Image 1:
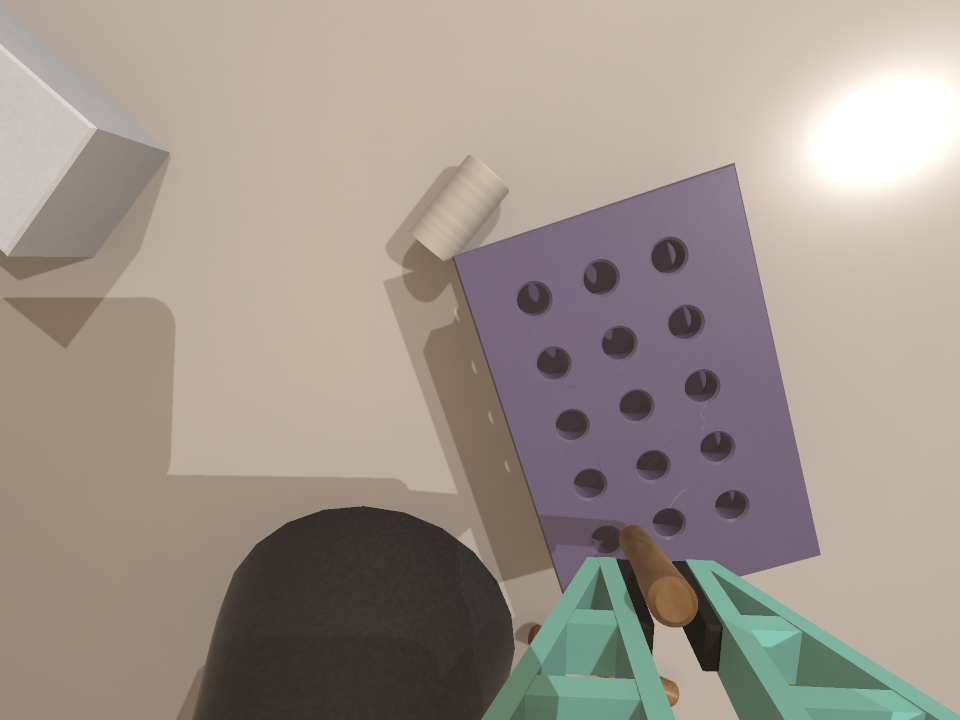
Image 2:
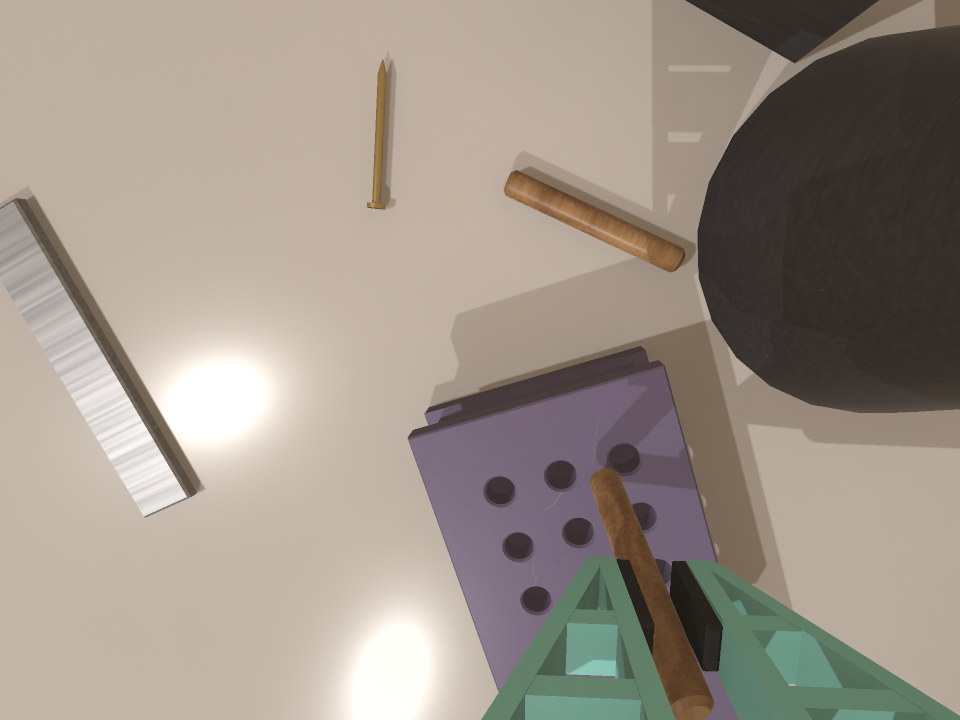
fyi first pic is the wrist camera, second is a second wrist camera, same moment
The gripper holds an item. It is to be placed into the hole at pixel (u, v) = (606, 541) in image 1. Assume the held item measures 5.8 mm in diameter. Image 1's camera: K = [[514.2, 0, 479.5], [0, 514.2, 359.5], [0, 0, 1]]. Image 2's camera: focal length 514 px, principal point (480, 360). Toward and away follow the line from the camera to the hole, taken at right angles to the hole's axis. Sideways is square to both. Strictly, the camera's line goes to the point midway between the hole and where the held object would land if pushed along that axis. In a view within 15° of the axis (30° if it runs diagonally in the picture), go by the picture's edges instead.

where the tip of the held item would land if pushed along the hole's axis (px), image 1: (629, 530)
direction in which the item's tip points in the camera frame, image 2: [-0.06, -0.51, 0.86]
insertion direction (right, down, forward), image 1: [0.02, -0.19, 0.98]
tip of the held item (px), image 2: (603, 476)
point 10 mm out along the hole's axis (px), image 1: (618, 570)
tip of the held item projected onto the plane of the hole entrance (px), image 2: (601, 469)
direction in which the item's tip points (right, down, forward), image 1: [0.18, 0.16, 0.97]

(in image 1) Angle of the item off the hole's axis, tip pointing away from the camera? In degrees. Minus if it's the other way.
22

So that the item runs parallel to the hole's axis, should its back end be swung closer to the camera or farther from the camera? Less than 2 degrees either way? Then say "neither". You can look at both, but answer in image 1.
farther
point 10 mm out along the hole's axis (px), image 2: (634, 480)
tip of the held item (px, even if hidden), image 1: (633, 539)
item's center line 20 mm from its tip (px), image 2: (637, 565)
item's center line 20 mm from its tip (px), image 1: (648, 562)
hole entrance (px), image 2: (624, 459)
